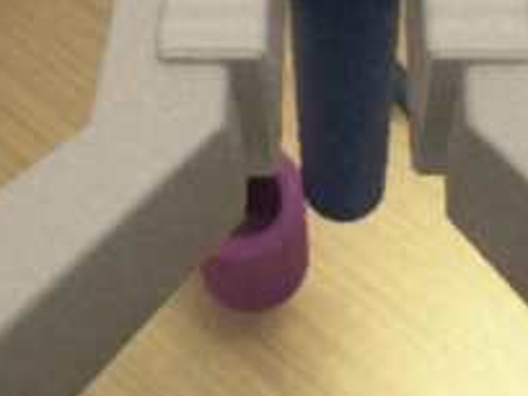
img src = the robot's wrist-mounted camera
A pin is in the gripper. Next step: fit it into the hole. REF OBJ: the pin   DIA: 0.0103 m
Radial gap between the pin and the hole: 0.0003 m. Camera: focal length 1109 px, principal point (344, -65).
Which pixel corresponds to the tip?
(343, 182)

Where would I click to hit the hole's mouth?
(242, 196)

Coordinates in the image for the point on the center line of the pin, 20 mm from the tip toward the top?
(344, 110)

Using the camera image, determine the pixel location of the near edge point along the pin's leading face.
(349, 222)

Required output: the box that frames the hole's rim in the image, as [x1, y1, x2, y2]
[202, 159, 282, 235]

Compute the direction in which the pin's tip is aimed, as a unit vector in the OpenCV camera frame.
[0.00, 0.57, 0.82]

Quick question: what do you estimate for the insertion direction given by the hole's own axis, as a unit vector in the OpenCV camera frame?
[0.00, 0.56, 0.83]

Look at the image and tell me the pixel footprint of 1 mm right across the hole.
7.4

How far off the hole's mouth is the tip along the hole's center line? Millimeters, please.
16.5 mm

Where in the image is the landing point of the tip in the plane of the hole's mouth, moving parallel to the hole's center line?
(343, 228)

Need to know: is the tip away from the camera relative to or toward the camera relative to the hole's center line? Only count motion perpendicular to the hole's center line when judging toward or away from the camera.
toward

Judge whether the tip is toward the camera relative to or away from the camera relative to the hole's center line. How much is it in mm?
toward, 6.3 mm
